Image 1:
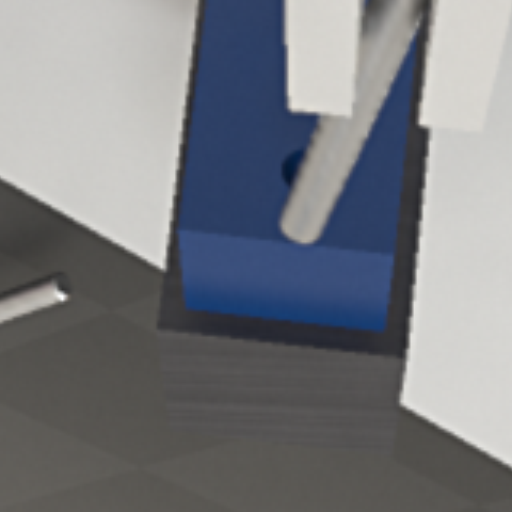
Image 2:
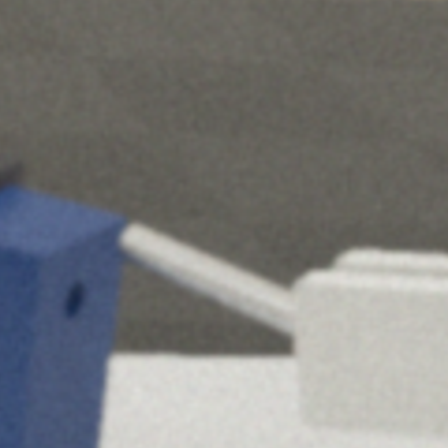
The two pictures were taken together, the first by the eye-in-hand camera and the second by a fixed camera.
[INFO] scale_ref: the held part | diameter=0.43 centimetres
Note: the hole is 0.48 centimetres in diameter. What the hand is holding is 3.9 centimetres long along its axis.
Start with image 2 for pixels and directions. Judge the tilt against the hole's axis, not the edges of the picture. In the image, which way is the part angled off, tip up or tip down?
Tip up
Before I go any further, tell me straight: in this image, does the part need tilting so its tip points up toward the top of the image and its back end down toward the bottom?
No
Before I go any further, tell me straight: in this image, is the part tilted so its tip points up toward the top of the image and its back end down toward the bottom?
Yes
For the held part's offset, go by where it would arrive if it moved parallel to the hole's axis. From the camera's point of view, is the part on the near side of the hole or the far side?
The near side.
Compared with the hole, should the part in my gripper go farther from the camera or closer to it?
It should go farther from the camera.
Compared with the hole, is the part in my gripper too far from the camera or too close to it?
It's too close to the camera.
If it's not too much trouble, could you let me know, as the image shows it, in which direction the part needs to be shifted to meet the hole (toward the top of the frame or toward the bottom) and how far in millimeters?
Toward the bottom of the frame, 9 mm
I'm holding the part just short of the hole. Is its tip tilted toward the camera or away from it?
Away from the camera.
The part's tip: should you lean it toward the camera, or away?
toward
